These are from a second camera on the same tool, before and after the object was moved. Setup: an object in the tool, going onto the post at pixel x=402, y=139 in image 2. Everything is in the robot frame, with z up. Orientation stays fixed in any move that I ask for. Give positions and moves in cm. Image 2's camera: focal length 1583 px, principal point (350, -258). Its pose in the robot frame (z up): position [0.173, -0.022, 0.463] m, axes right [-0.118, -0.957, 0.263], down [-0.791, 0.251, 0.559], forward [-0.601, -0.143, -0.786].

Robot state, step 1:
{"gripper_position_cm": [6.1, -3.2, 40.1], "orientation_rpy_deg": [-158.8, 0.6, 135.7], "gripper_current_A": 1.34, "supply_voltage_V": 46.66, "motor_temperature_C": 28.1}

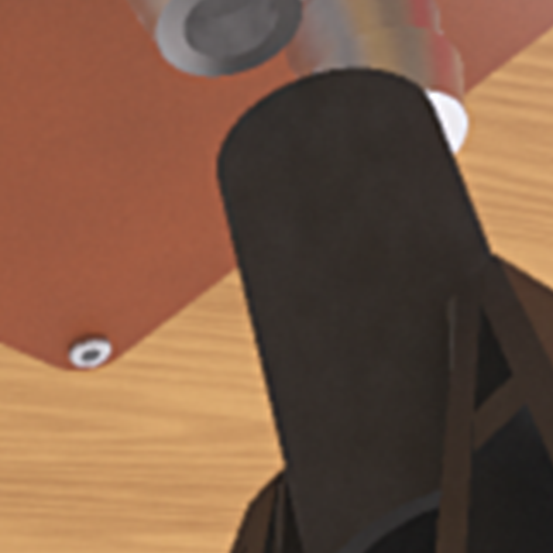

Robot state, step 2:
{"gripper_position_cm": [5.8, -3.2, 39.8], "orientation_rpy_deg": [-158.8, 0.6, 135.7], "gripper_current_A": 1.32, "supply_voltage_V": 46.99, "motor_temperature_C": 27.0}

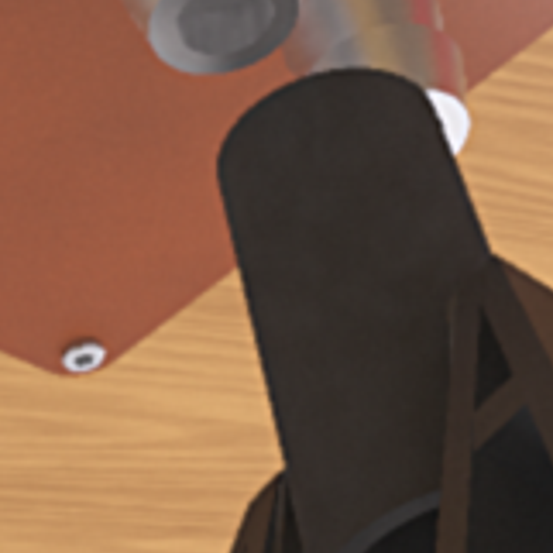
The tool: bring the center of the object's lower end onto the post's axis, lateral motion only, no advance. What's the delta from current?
[-0.2, -0.7, 0.0]
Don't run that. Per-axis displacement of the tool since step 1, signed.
[-0.3, 0.0, -0.3]
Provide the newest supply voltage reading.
46.99 V
